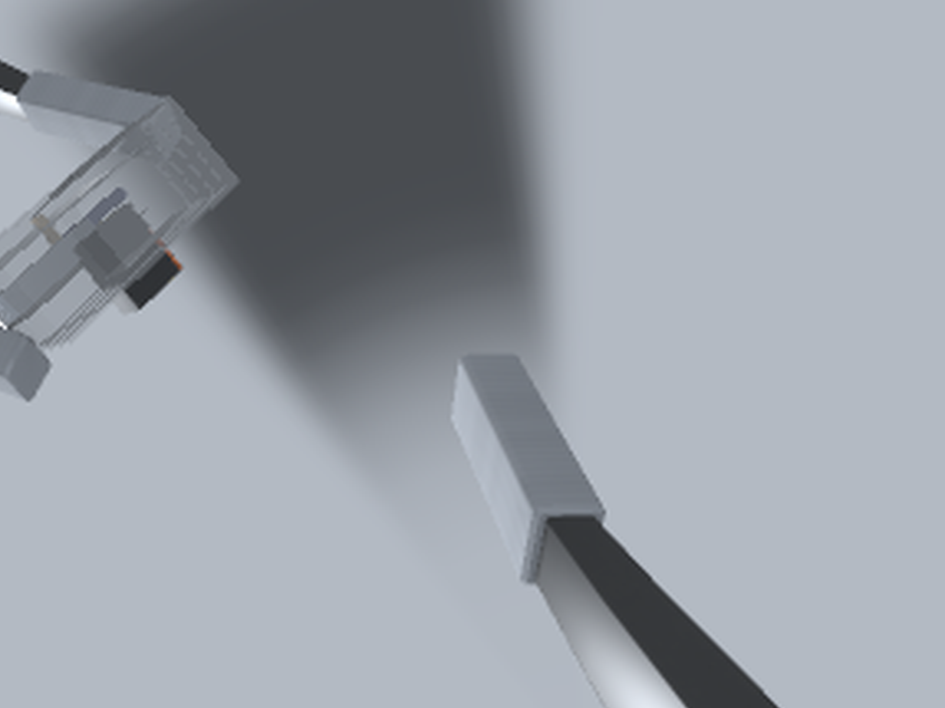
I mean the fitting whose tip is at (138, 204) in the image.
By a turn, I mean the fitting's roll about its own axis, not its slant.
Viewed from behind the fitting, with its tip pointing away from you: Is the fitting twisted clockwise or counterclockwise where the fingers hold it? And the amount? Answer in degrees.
Counterclockwise, 17°
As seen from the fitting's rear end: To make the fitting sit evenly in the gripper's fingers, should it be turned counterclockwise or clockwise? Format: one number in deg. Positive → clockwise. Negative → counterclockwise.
+17
